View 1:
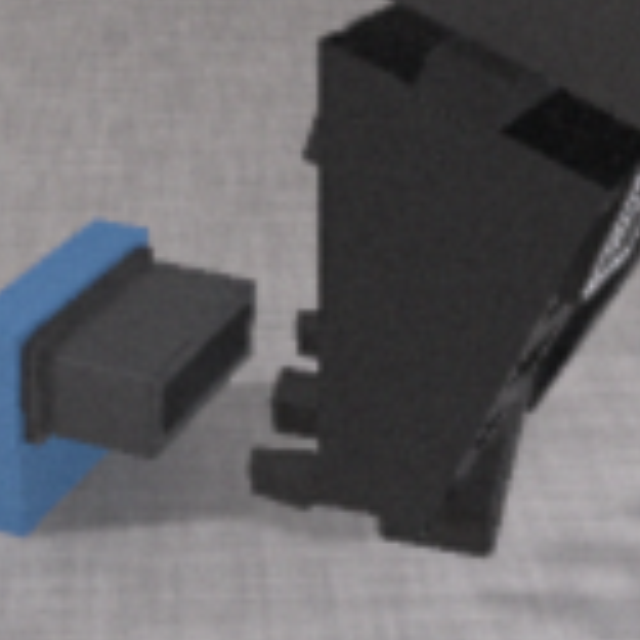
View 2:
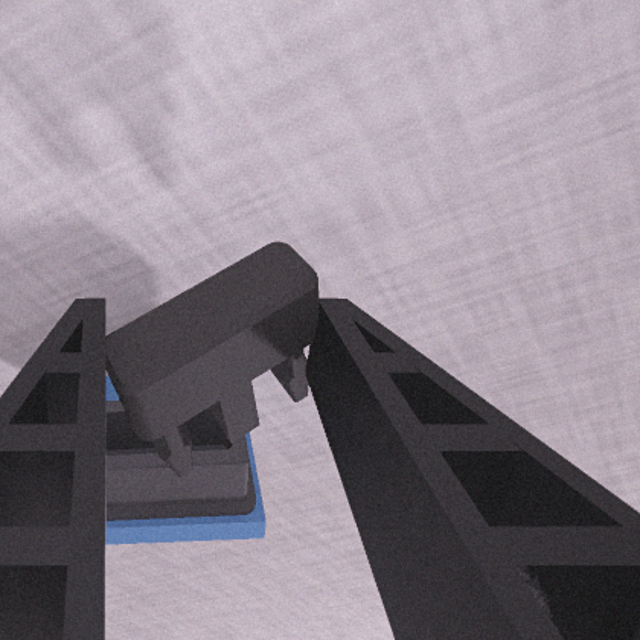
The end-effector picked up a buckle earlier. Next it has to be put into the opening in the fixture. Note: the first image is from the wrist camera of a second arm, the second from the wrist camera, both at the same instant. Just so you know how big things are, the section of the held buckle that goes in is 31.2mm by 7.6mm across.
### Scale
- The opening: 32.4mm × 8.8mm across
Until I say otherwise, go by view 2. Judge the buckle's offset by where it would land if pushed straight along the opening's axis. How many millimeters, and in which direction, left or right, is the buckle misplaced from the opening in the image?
15.8 mm, right

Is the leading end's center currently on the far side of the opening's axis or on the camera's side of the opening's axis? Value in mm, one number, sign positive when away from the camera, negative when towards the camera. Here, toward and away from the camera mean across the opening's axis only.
-5.4

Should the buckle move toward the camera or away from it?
away

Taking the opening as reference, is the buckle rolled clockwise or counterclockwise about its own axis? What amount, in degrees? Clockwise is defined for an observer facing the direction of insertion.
counterclockwise, 24°

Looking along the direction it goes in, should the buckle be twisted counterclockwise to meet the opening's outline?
No.

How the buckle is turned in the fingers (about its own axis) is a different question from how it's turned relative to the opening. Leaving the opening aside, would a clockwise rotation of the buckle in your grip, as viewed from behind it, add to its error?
No

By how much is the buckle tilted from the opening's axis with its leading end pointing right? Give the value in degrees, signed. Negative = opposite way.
7

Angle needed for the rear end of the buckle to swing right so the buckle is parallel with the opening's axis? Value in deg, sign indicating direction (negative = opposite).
7
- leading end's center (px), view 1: [276, 399]
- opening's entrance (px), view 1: [207, 366]
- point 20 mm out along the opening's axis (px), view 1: [328, 393]
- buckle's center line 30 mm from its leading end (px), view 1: [485, 435]
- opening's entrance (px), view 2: [154, 430]
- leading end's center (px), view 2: [233, 416]
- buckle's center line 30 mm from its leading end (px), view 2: [212, 325]
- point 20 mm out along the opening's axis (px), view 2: [147, 382]
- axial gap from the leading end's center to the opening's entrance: 17.6 mm
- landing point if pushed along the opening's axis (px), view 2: [232, 458]
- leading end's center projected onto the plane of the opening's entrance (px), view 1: [163, 373]

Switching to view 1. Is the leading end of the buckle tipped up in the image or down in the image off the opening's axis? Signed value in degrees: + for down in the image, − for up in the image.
3

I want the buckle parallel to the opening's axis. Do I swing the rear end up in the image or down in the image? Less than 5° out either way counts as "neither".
neither
